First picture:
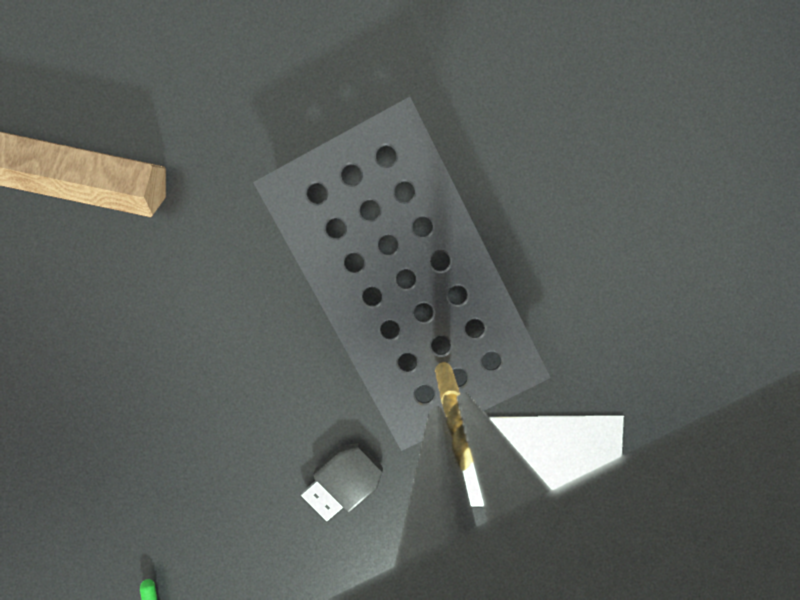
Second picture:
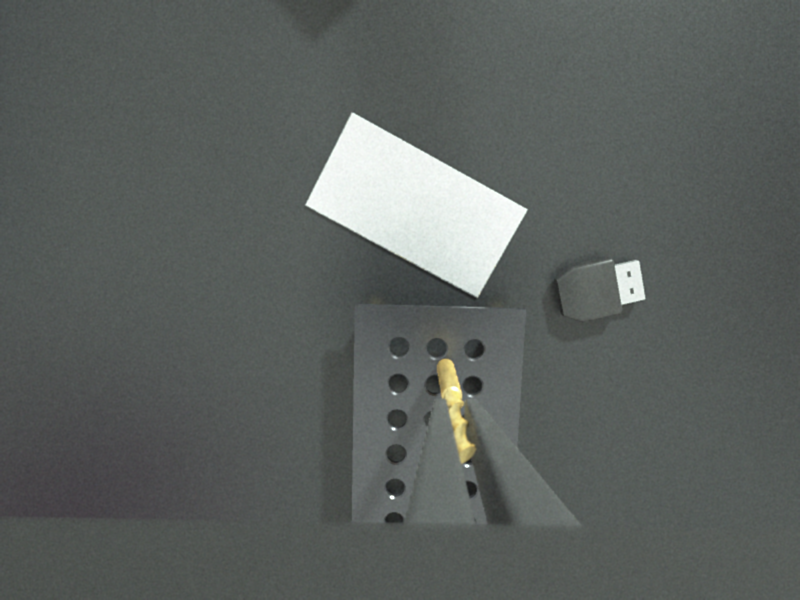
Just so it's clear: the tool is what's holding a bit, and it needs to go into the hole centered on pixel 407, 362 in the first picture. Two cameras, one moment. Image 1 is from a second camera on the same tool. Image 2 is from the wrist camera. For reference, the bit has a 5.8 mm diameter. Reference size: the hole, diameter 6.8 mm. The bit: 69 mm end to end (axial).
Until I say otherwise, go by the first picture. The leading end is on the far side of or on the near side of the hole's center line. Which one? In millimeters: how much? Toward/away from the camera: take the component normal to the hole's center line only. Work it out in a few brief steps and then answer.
The first picture: leading end at (443, 370), hole at (407, 362)
The second picture: leading end at (445, 366), hole at (472, 386)
Let g be the gap along the axis, d the offset away from the first picture's camera, and s the offset to the right in the first picture
s ≈ 11.9 mm
In the first picture it looks 2.7 mm out along the axis: 0.27 g + 0.96 d - 0.11 s = 2.7
In the second picture it looks -9.2 mm out along the axis: 0.34 g - 0.7 d - 0.64 s = -9.2
Solving: g = 2.5 mm, d = 3.5 mm
=> far side, 3.5 mm
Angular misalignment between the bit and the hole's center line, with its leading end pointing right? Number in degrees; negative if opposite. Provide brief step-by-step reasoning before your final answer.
Leading end at (443, 370)
50 mm back along its center line: (458, 426)
If it were straight, that would be at (456, 427)
The difference has a component of 1.8 px right
At about 3.97 px/mm, that's 1.8 / 3.97 = 0.5 mm
Its rear end leans asin(0.5 / 50) = 1° that way, so its leading end points left
=> -1
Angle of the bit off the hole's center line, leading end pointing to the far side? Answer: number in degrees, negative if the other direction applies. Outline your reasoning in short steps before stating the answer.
If it were straight, the bit would be seen about 17° from end-on
It's seen about 17° from end-on
Its rear end leans 17 - 17 = 0°
=> 0
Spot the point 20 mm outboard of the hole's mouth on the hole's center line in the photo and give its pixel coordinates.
(407, 380)
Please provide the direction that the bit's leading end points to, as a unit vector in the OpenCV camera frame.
[0.00, -0.16, 0.99]
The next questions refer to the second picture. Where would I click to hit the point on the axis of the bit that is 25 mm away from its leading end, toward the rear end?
(450, 390)
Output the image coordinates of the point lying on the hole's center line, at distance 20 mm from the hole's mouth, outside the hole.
(480, 407)
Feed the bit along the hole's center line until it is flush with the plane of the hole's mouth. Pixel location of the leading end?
(444, 364)
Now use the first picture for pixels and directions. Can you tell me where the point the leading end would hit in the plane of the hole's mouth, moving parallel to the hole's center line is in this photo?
(443, 368)
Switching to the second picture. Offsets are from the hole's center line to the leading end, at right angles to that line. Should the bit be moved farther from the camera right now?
Yes
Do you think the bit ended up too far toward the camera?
Yes
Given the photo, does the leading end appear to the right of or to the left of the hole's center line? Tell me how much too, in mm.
left, 6.9 mm
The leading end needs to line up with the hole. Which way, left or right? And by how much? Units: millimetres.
right, 6.9 mm
